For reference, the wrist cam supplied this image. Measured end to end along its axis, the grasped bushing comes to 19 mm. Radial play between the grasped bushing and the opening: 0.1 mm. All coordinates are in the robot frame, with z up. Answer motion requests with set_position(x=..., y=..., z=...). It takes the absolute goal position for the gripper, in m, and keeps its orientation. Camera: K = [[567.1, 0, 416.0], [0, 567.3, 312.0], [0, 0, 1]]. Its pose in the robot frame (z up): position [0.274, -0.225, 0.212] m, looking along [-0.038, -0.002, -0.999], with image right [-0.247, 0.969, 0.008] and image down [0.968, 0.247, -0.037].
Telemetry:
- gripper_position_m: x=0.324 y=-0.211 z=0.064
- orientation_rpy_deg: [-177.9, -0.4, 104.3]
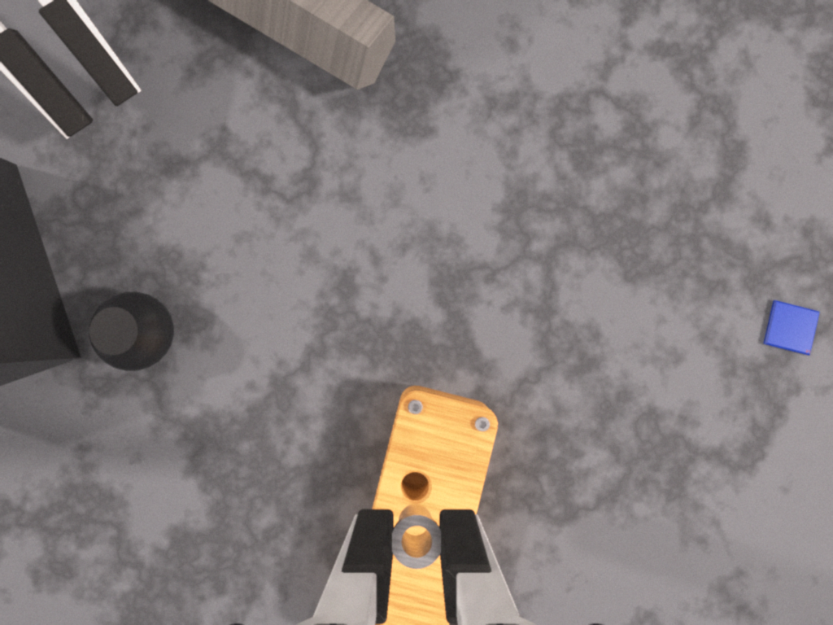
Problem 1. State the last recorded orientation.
[-177.9, -0.4, 104.3]
